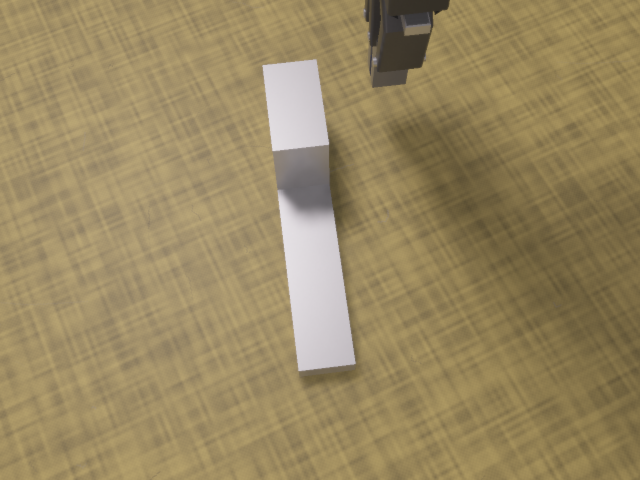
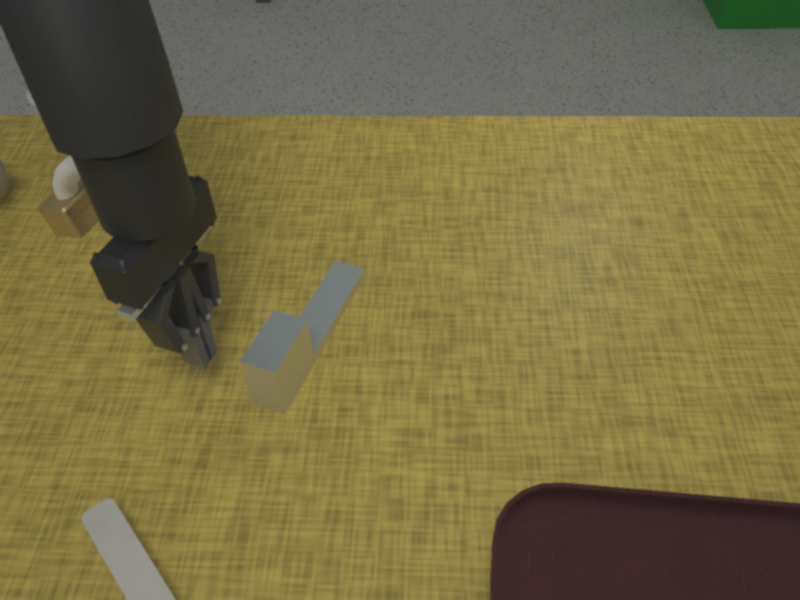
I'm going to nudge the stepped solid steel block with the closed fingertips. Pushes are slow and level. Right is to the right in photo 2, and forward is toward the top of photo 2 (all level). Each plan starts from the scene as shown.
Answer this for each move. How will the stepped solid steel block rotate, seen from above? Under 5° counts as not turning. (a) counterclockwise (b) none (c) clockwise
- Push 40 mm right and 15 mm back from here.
a
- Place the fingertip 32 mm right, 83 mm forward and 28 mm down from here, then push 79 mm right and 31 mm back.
c
